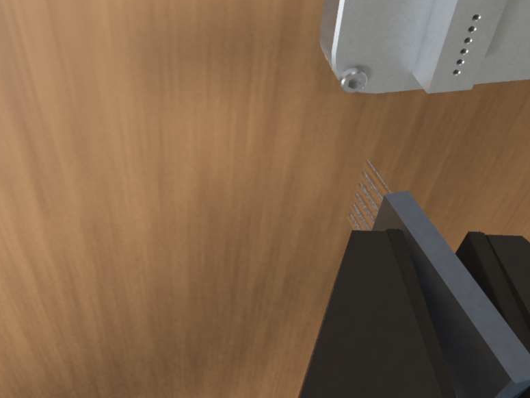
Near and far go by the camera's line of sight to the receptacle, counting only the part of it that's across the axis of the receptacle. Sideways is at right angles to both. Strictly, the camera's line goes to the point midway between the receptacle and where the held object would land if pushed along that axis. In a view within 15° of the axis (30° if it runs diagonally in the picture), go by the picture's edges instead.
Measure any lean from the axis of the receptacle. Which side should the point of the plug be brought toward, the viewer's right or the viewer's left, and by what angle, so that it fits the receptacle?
The viewer's right, 6°

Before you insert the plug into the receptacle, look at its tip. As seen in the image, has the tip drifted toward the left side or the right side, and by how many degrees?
The left side, 6 degrees

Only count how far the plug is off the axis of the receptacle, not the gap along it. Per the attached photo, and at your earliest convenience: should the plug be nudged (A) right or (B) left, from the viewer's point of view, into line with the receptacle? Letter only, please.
A

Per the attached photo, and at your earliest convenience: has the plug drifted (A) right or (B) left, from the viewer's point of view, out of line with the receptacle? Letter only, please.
B

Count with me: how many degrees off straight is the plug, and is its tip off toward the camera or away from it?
5 degrees, toward the camera.

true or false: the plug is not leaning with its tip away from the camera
true

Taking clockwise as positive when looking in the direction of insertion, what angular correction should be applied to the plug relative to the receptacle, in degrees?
-2°
